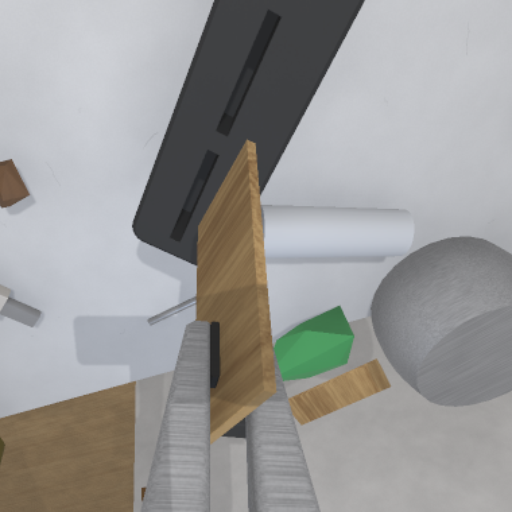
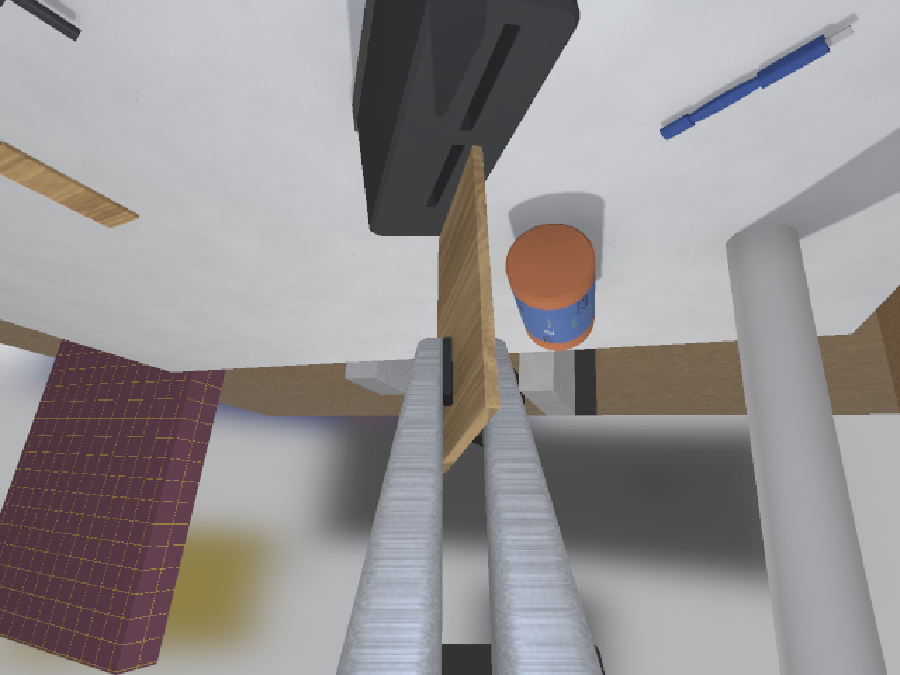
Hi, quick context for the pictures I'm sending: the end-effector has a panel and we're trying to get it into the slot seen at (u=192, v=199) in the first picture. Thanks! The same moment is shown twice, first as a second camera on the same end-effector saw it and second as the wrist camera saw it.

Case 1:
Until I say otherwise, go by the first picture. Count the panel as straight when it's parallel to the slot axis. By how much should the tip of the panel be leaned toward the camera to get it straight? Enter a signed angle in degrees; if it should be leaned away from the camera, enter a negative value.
-18°

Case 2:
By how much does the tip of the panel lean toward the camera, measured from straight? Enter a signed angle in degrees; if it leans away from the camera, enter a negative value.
18°

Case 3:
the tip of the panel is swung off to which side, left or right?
left

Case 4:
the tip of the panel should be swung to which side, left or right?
right

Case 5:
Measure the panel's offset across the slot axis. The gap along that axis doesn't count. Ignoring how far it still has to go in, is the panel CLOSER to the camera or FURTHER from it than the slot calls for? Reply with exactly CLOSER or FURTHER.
CLOSER

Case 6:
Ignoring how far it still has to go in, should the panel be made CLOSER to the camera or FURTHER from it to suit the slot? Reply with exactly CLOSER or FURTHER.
FURTHER

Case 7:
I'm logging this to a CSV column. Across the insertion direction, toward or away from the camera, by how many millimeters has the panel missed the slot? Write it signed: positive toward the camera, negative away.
18.2

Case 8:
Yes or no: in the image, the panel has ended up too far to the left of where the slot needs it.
No

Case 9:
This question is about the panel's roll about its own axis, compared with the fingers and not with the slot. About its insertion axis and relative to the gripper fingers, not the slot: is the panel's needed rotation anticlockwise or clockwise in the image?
anticlockwise

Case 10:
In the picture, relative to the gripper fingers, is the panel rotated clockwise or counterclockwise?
It's rotated clockwise.

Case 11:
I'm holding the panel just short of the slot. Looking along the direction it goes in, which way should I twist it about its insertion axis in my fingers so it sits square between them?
Counterclockwise
